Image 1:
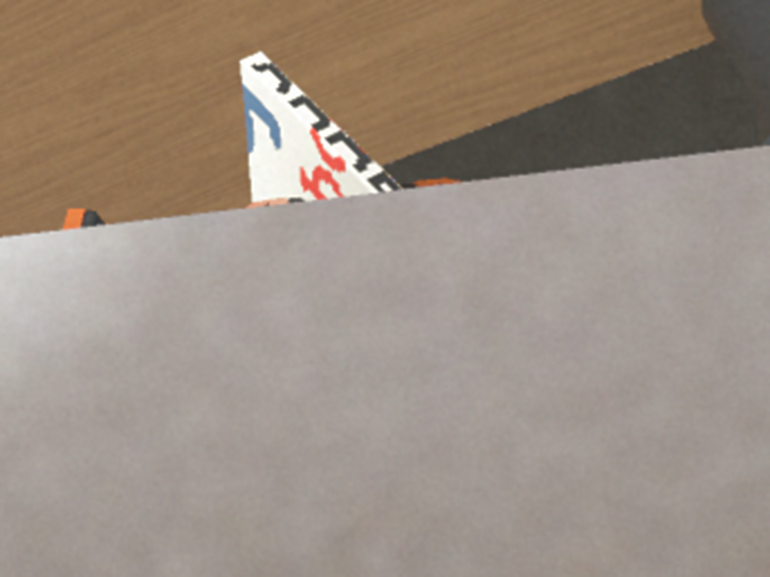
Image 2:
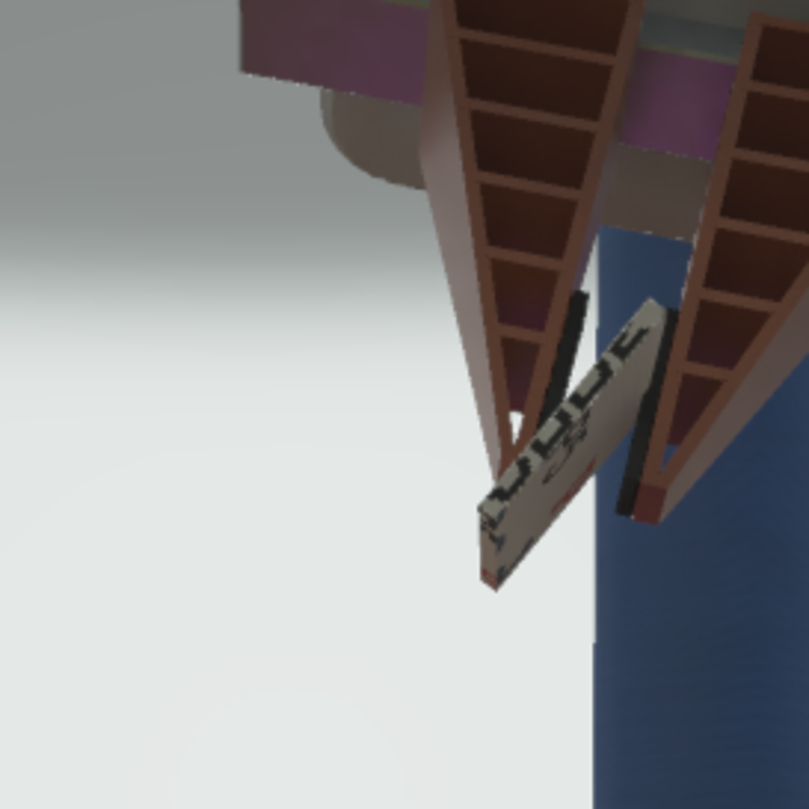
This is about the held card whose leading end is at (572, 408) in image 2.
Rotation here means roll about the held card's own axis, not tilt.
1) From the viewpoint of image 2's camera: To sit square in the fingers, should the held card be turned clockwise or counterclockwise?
counterclockwise
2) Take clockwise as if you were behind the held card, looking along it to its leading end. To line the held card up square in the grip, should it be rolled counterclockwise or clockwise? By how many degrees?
26 degrees clockwise
